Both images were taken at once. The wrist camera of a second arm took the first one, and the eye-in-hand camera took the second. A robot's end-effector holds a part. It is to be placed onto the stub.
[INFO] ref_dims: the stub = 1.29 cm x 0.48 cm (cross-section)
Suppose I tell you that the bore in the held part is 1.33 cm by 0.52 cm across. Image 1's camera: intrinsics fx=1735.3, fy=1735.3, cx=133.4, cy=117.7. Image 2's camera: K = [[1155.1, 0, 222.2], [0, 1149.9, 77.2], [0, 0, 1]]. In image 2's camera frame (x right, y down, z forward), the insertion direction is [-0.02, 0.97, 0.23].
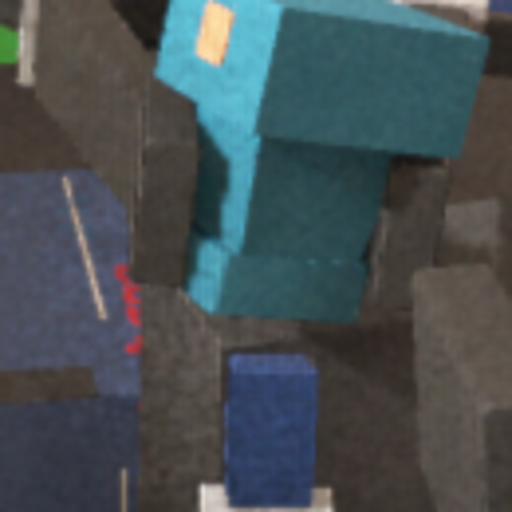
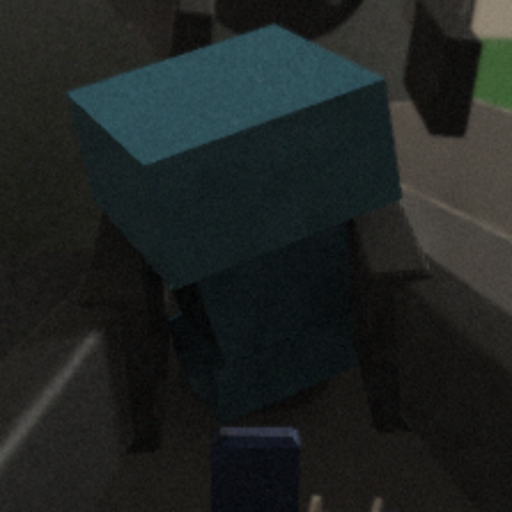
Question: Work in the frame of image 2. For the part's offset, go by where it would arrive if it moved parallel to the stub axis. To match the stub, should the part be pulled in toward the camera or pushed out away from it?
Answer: Pulled in
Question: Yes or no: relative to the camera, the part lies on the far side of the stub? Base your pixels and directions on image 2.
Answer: Yes
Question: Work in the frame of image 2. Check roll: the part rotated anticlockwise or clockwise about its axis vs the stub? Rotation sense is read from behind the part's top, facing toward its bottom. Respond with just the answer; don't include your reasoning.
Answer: Anticlockwise
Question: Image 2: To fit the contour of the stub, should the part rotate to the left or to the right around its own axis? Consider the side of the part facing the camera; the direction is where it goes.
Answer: Left
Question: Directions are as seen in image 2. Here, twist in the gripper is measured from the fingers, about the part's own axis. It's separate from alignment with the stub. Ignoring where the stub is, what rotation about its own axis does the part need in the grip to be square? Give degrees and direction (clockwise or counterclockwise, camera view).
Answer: 23° clockwise
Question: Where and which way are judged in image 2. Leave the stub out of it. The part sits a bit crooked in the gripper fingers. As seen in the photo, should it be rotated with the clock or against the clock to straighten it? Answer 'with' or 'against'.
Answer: with
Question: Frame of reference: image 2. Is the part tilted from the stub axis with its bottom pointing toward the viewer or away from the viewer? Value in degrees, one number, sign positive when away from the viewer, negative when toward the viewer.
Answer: +9
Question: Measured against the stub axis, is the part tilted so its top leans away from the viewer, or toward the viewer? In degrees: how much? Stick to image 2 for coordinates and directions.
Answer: 9 degrees toward
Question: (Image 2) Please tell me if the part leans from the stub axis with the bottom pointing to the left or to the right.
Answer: Right
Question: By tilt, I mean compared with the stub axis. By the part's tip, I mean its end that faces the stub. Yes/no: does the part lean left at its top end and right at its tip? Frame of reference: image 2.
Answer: yes
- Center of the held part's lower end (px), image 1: [259, 299]
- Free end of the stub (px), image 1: [273, 358]
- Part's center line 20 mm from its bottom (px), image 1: [290, 167]
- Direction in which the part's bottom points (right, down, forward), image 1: [-0.21, 0.96, 0.20]
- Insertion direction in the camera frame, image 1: [-0.01, 0.94, 0.34]
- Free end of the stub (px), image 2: [255, 431]
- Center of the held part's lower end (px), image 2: [273, 364]
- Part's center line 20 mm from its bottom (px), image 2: [249, 247]
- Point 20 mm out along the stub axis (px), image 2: [259, 305]
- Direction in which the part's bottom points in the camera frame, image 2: [0.18, 0.92, 0.36]
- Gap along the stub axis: 10 mm
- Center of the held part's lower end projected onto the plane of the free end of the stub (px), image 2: [271, 427]
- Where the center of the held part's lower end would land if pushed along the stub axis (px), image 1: [257, 362]
